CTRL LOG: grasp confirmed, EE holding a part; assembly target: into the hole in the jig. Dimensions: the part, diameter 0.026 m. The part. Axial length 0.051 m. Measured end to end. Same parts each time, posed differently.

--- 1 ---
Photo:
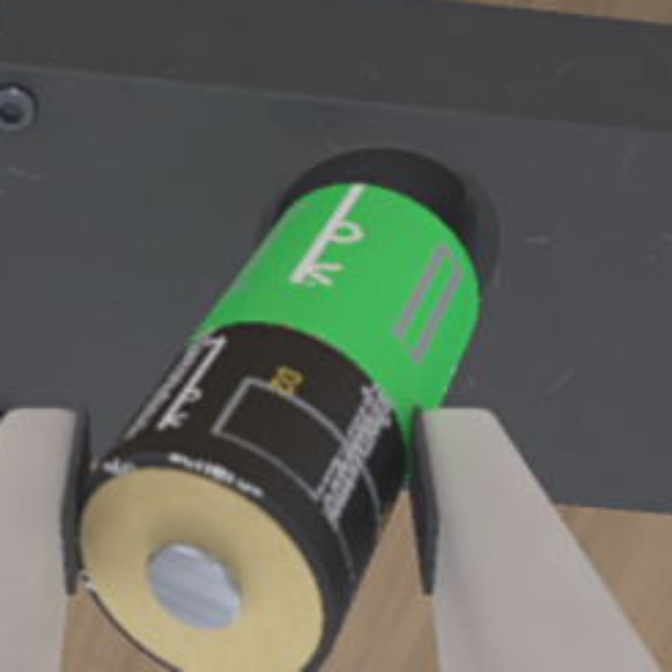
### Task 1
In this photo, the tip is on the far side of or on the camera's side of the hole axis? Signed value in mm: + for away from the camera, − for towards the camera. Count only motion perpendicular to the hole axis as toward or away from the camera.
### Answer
-5.3

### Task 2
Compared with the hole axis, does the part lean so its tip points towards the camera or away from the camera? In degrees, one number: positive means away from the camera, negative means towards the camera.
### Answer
6.4

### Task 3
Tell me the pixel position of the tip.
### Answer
(371,279)

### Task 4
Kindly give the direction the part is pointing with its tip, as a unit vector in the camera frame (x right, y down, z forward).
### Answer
[0.39, -0.36, 0.85]

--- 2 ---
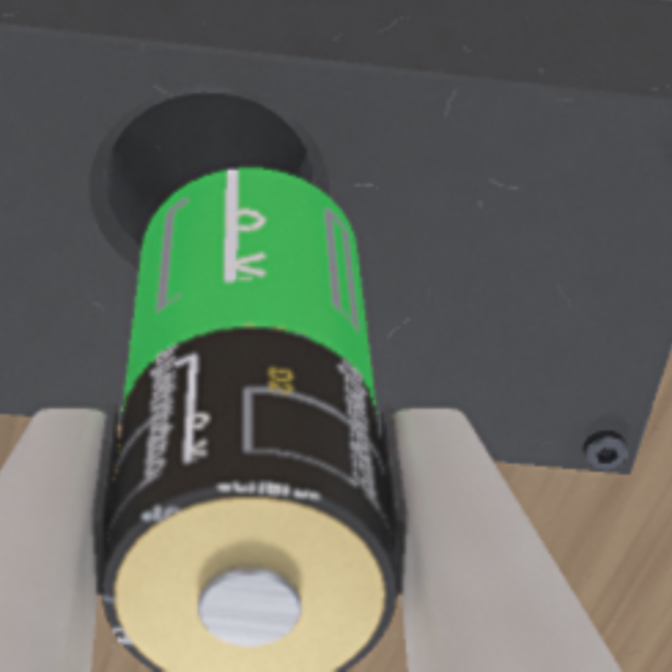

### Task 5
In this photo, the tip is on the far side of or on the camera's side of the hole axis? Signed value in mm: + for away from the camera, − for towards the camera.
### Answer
-1.7

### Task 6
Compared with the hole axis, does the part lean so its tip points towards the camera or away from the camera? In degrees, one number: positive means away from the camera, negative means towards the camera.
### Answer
0.0

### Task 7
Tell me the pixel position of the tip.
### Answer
(249,258)

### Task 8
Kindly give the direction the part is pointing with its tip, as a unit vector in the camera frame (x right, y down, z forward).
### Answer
[0.00, -0.43, 0.90]

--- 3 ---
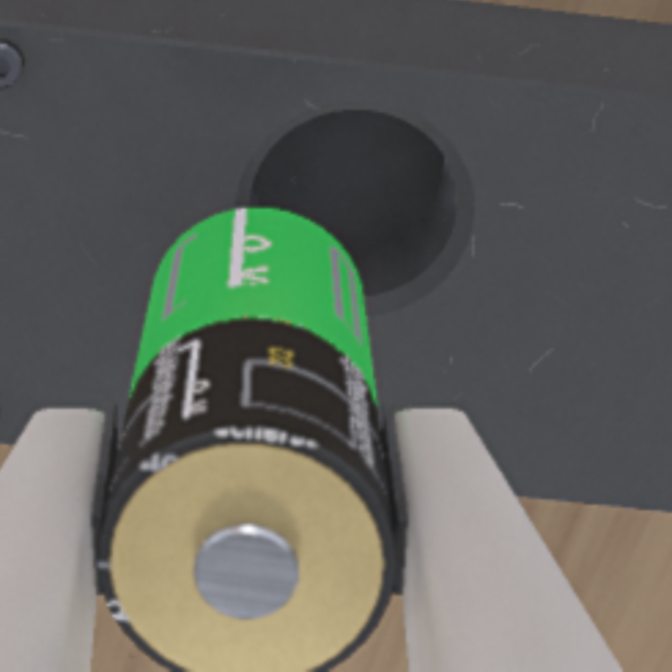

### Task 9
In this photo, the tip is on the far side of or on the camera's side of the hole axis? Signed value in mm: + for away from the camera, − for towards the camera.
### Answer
3.4

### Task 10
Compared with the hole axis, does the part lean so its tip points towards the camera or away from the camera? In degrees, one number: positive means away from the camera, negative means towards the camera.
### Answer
4.3

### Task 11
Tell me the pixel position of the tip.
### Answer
(257,306)

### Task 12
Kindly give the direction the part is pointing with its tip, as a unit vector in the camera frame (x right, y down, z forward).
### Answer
[0.02, -0.24, 0.97]

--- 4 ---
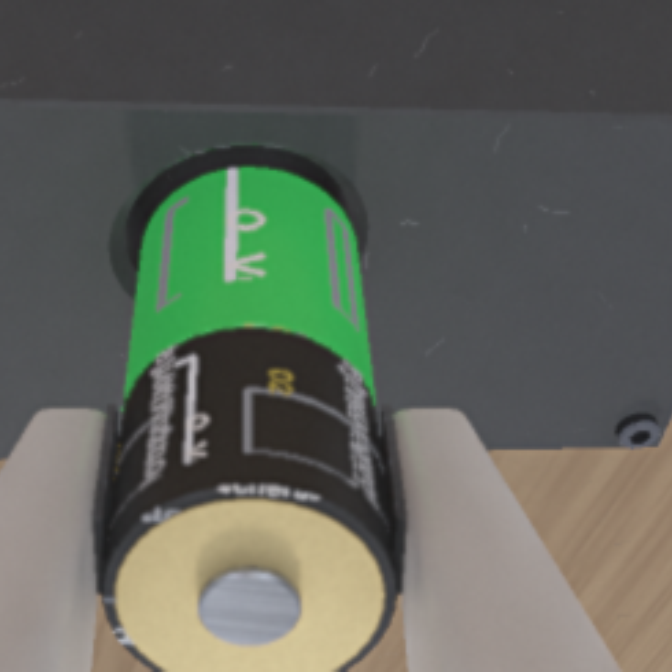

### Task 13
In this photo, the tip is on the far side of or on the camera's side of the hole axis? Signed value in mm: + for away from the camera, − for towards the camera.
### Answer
0.1

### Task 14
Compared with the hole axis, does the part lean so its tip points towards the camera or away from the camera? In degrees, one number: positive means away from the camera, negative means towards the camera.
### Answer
10.5

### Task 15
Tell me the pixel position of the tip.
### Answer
(249,257)

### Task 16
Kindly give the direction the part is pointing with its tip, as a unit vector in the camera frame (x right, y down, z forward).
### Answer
[0.00, -0.44, 0.90]

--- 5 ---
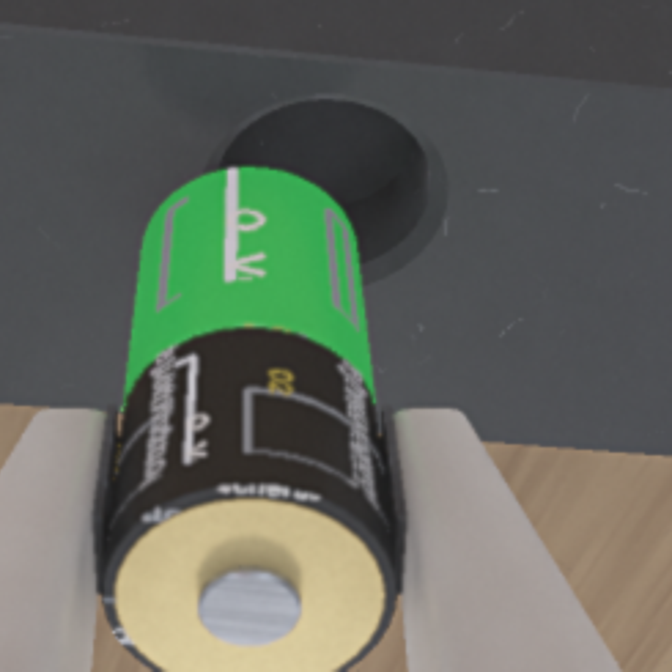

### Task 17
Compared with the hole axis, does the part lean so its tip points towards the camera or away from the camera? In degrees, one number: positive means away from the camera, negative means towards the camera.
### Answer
4.7

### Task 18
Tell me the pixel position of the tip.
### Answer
(249,257)

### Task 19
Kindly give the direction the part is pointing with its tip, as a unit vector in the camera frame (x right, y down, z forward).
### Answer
[0.00, -0.44, 0.90]

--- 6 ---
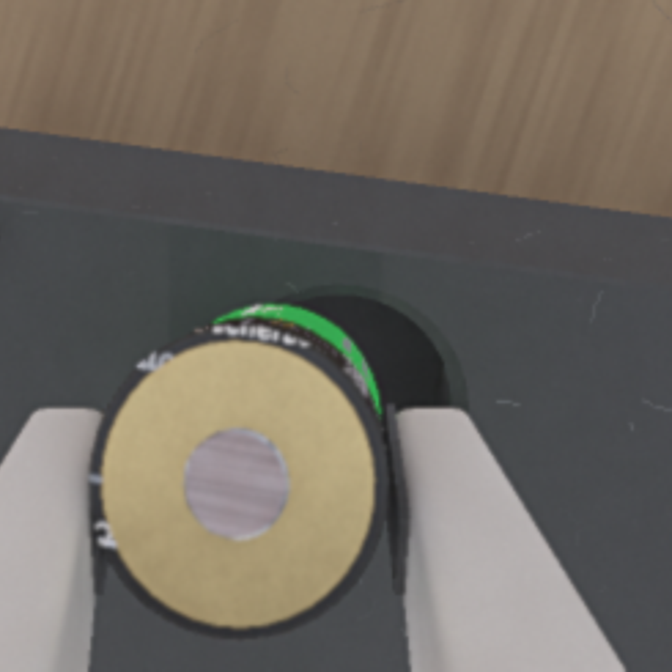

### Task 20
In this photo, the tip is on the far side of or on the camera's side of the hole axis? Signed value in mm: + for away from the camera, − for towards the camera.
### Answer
-0.9

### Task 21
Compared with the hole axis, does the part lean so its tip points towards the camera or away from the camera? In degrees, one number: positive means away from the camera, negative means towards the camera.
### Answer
18.0

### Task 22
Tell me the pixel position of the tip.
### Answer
(272,413)

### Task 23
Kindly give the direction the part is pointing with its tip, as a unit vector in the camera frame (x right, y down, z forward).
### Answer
[0.08, 0.17, 0.98]

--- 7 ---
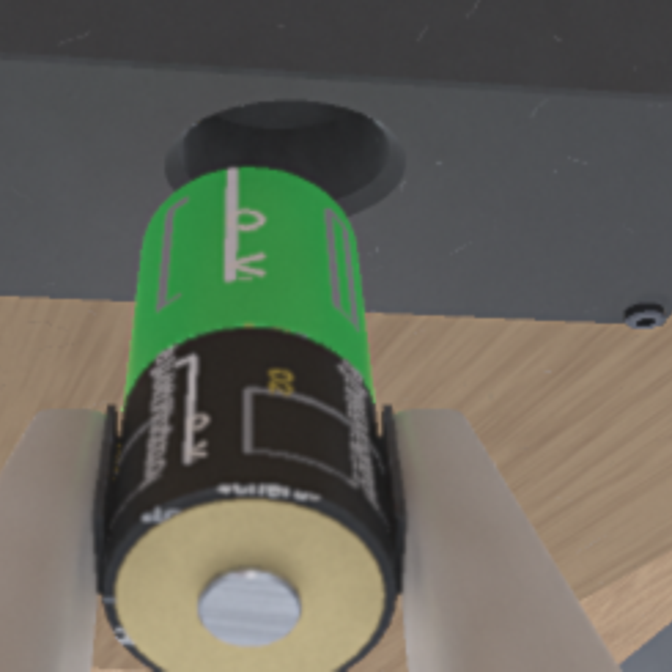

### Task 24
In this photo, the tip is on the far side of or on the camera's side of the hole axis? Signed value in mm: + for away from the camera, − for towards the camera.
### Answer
-6.5

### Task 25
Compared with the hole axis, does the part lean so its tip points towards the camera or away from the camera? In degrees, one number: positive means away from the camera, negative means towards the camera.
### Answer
26.2

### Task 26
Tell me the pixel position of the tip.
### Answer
(249,257)

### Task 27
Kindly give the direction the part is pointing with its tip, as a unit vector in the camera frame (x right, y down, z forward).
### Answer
[0.00, -0.44, 0.90]
